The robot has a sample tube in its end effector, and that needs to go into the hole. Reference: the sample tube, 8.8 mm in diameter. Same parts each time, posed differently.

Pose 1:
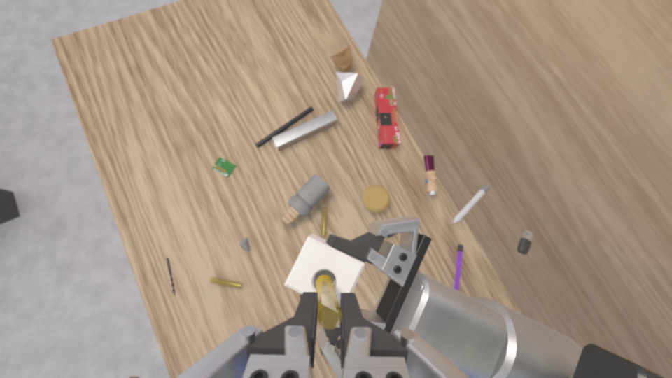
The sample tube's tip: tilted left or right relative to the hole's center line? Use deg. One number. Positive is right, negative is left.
-4
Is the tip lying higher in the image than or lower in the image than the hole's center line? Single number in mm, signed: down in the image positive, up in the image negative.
-0.8

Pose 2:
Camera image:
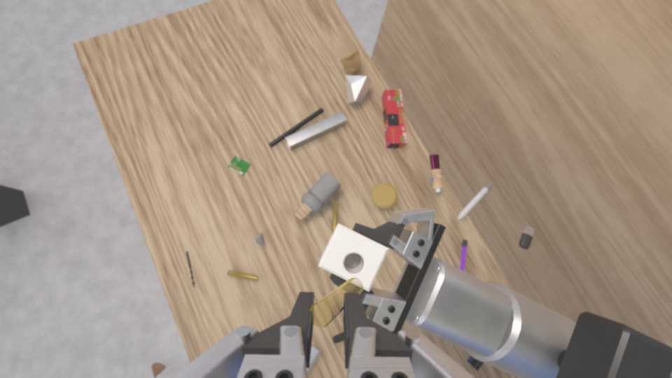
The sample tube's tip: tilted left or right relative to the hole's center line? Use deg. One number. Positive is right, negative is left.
21
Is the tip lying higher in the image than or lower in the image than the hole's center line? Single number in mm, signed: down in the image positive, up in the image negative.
7.1

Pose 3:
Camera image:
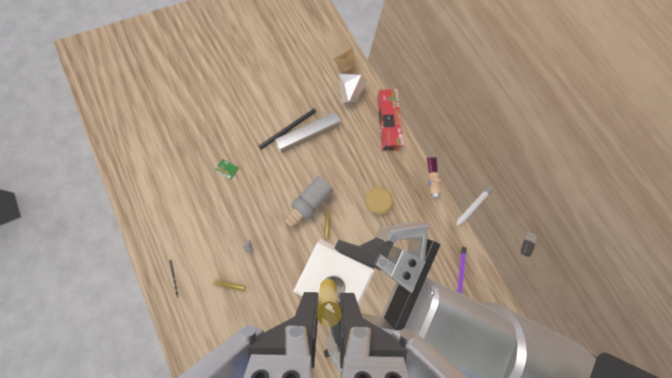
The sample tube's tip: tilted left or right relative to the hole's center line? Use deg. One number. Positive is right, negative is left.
-1
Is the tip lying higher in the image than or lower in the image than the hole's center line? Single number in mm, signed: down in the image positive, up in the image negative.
-2.1

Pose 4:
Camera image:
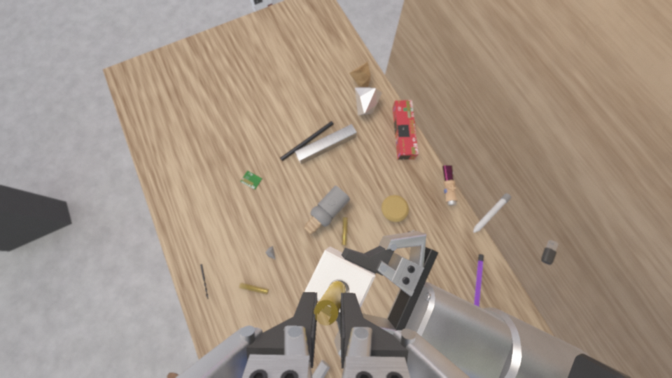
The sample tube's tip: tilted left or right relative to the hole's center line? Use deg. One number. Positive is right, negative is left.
2
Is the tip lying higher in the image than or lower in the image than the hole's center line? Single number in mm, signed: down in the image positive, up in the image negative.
-6.7

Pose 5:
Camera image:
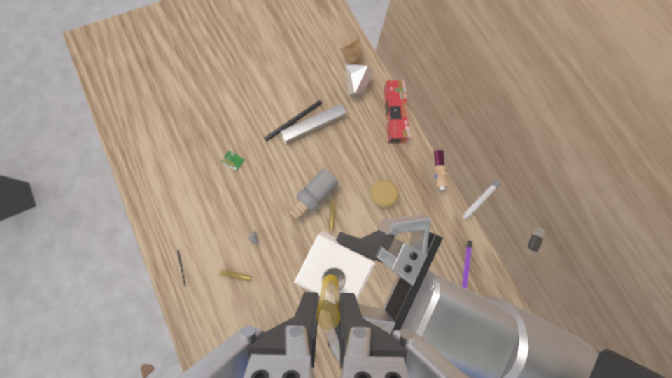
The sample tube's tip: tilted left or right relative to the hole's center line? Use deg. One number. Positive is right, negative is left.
0
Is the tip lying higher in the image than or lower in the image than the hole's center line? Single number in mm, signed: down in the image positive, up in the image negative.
0.0

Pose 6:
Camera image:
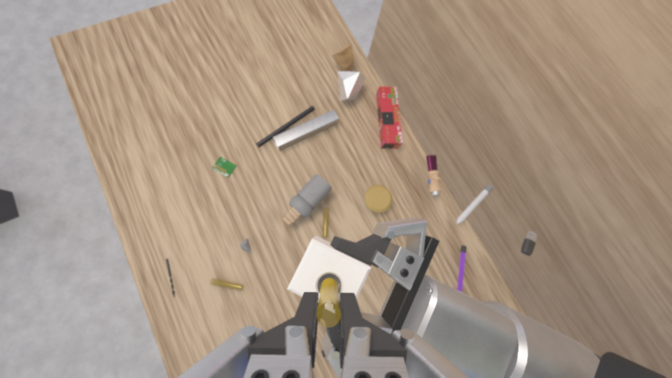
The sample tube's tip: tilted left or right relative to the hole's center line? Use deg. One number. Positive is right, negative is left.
0
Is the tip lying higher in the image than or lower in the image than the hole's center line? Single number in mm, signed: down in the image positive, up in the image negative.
0.0

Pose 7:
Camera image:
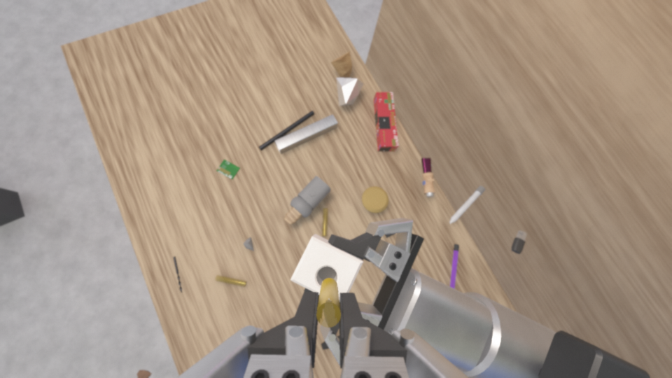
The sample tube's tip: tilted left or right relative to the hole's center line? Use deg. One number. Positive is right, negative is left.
0
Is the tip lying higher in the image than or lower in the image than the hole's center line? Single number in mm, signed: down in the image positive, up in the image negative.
0.1

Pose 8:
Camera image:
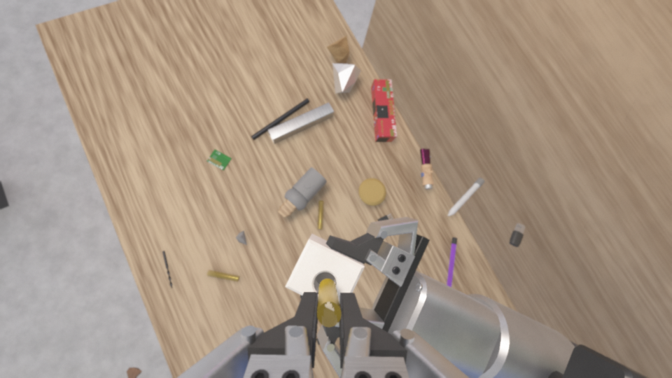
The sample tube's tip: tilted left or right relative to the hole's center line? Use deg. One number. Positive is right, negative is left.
0
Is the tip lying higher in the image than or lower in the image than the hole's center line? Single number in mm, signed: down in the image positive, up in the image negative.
-0.8
